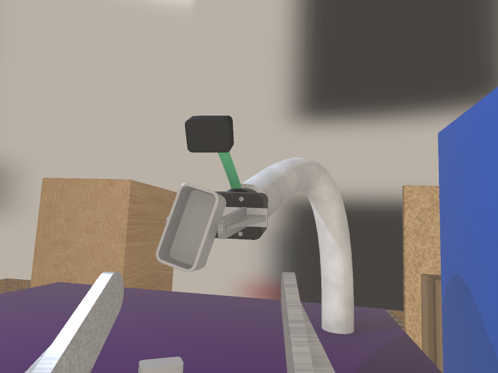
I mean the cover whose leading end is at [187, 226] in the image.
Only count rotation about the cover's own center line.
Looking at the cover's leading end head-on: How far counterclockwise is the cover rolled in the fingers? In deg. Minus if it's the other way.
-16

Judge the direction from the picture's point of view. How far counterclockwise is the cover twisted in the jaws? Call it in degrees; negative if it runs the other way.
-16

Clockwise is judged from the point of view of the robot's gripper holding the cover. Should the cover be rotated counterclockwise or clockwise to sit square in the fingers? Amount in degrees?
clockwise, 16 degrees
